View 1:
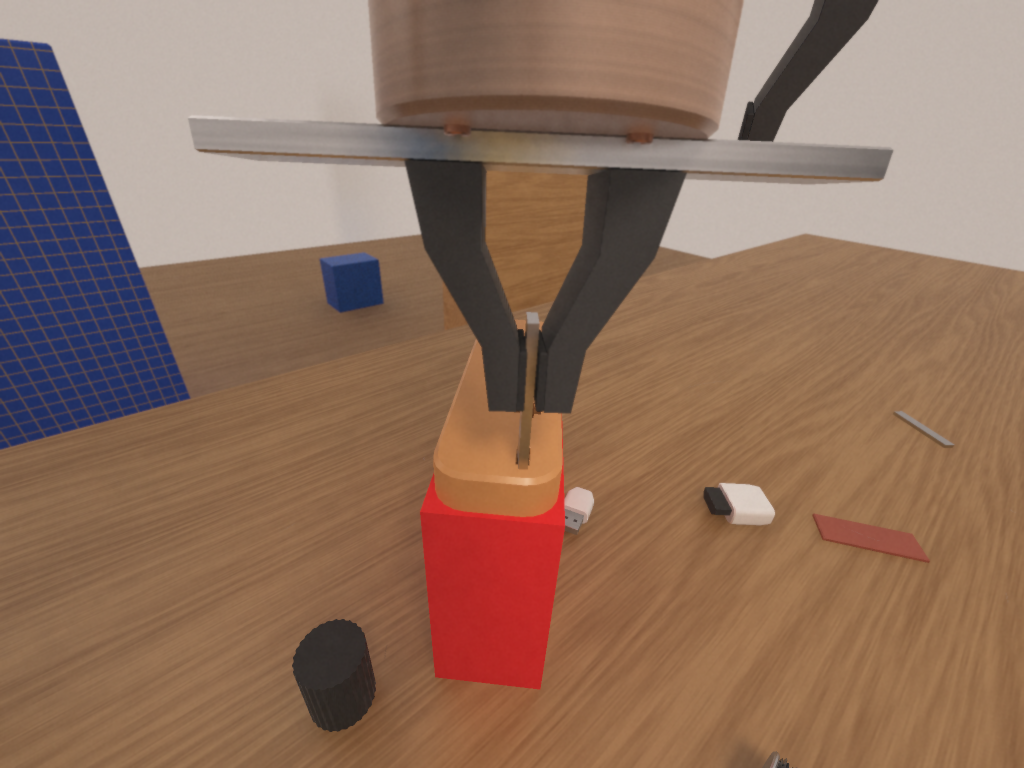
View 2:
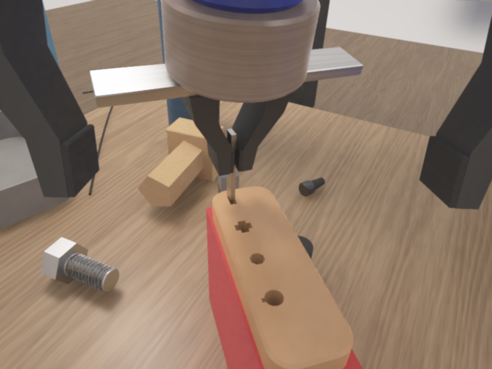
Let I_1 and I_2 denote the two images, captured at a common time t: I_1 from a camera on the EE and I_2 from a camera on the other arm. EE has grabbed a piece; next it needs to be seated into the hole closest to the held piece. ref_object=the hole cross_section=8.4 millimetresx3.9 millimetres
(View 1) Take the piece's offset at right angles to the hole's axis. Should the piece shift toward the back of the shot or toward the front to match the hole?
Toward the back
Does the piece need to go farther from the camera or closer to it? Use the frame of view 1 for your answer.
Farther from the camera, by 2.8 mm.
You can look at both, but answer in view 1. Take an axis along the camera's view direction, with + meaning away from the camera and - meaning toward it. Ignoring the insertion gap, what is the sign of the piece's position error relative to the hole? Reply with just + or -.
-
